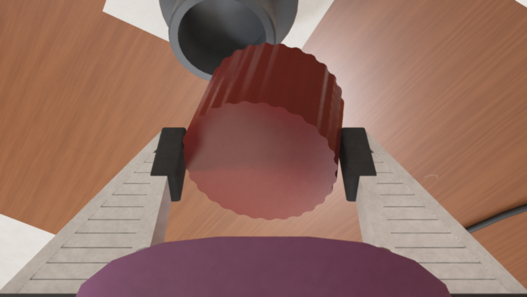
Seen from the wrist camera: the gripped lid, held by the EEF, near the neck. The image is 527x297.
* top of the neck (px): (222, 39)
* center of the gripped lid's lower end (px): (275, 103)
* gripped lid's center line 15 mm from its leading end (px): (266, 136)
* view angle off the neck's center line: 30°
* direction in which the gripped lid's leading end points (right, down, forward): [0.18, -0.64, 0.75]
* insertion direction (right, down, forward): [0.03, -0.67, 0.74]
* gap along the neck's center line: 24.0 mm
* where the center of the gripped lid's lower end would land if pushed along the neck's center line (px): (275, 58)
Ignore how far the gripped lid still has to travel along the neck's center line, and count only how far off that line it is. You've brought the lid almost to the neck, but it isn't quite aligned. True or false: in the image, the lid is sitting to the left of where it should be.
False
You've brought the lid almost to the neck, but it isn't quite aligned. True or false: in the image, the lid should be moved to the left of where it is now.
True
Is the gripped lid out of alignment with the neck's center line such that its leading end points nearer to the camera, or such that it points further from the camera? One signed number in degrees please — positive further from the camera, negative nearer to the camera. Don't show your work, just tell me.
0
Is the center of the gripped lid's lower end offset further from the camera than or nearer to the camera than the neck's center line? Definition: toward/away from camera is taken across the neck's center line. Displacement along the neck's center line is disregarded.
further
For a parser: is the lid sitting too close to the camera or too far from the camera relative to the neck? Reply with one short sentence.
It is too far from the camera.
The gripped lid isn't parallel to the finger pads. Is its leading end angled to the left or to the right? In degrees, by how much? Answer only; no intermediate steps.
10° right
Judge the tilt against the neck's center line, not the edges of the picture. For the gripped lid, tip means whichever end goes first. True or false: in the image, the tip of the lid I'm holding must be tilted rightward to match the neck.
False
